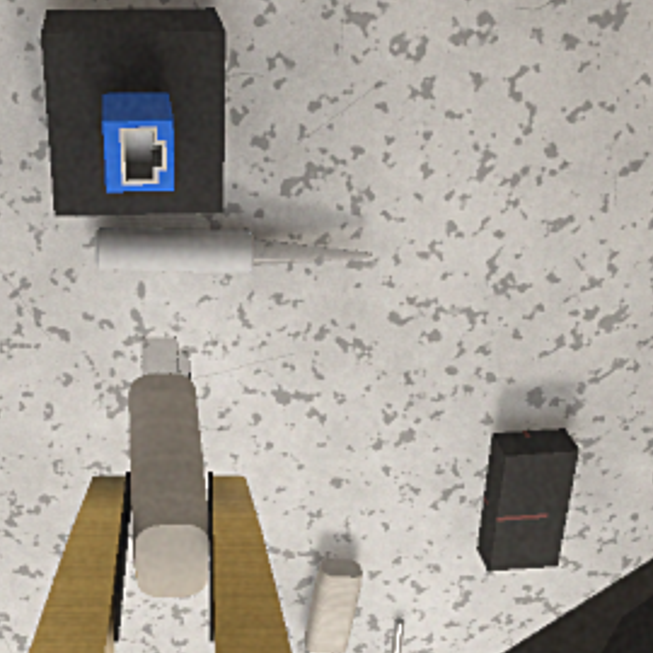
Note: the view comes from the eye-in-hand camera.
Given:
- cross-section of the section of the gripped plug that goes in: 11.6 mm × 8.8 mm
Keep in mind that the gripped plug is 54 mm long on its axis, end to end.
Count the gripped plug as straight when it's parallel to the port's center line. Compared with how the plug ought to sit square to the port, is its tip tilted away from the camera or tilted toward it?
Toward it
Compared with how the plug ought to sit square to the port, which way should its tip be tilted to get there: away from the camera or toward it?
Away from the camera
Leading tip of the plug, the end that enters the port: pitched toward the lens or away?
Toward the lens
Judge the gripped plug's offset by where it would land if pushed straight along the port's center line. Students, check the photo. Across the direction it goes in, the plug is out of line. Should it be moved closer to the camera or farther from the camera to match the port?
Closer
